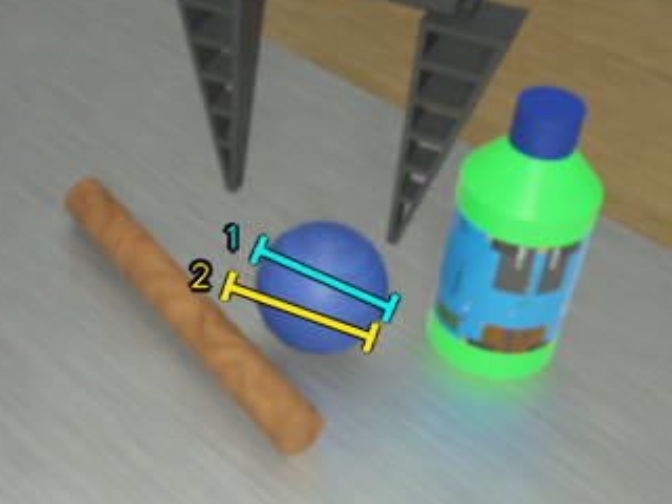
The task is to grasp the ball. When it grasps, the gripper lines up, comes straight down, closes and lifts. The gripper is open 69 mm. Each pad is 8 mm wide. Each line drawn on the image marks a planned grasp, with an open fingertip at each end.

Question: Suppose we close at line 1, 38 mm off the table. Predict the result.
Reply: It's held firmly, and lifts cleanly.
